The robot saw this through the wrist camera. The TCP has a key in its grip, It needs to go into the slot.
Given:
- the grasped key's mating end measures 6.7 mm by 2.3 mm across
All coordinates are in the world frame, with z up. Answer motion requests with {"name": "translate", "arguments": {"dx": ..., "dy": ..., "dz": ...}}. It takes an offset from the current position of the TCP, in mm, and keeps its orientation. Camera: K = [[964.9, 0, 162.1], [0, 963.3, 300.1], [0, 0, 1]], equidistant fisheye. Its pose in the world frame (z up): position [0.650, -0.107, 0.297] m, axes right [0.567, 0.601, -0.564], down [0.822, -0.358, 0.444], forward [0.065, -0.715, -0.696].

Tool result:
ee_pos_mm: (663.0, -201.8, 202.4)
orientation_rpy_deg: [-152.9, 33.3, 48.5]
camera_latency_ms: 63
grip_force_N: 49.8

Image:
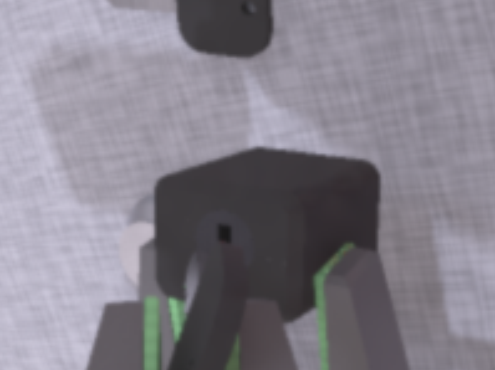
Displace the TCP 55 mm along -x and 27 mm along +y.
{"name": "translate", "arguments": {"dx": -55.0, "dy": 27.0, "dz": 0.0}}

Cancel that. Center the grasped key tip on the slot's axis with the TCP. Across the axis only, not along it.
{"name": "translate", "arguments": {"dx": -1.3, "dy": -1.0, "dz": -0.1}}
